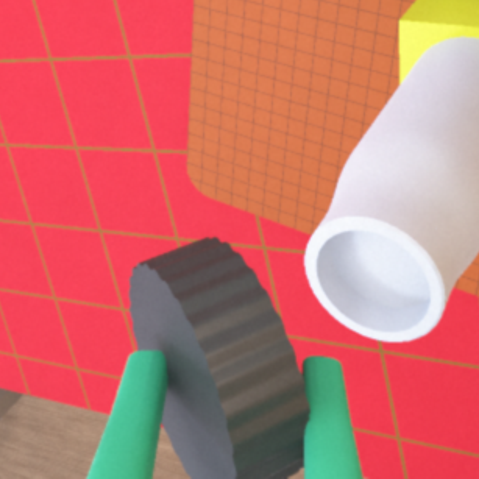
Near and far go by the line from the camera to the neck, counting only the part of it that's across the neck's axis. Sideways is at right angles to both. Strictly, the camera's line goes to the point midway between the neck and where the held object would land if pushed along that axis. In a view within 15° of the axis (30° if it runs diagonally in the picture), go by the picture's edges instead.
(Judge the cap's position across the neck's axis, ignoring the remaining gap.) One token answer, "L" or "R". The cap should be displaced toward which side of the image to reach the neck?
R
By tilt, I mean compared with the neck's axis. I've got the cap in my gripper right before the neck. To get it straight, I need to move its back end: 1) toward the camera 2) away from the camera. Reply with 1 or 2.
1
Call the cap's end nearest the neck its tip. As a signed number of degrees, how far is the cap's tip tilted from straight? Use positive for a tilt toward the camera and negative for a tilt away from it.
+16°
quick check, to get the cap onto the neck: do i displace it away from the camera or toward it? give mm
away from the camera, 18.3 mm
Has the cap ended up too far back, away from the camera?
No
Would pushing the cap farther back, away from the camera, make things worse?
No
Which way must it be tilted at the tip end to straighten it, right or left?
left
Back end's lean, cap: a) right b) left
b
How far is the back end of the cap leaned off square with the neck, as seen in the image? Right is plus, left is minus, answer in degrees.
-30°
